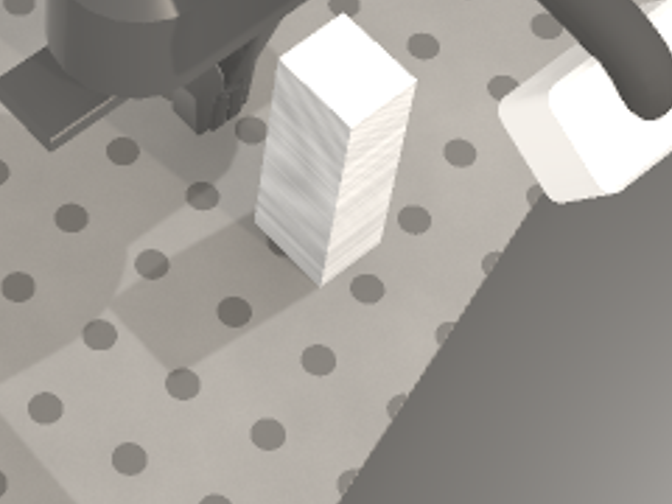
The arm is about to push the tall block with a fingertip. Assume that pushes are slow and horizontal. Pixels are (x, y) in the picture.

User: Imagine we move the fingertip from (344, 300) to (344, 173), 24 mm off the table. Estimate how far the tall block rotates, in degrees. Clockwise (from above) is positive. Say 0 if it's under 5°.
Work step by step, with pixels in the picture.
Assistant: In the picture, it goes mostly up.
The center of mass is at (331, 154). Projected to the push's height, it's at (325, 184).
The push's line passes right of the center of mass.
Pushing up, right of the center of mass, turns it counterclockwise.
Answer: -38
